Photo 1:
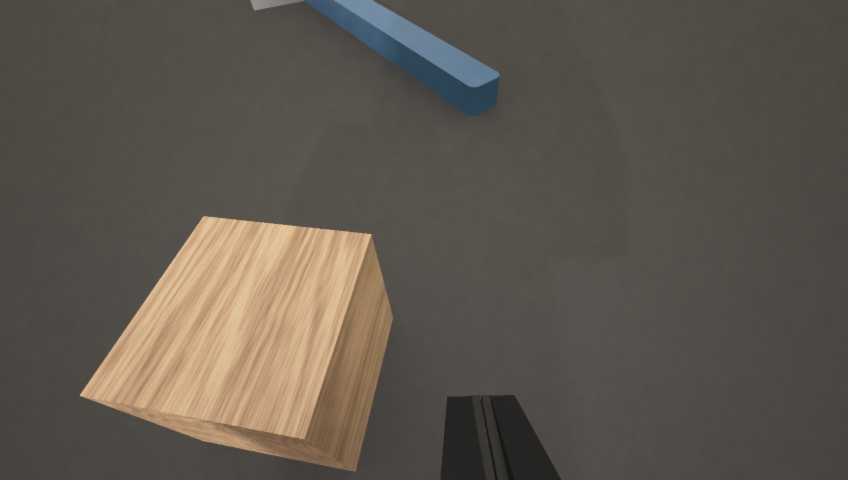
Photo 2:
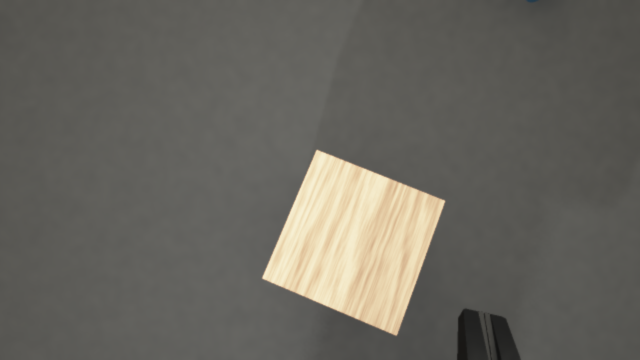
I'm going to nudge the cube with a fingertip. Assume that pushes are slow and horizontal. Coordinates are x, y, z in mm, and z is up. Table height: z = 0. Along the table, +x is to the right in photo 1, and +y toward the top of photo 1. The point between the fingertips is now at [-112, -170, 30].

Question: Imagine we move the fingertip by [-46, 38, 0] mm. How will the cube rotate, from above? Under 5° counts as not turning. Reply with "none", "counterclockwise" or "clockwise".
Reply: counterclockwise

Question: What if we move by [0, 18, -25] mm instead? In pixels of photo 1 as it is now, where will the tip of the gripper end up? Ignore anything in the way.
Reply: [471, 370]

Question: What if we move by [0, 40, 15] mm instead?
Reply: [471, 252]
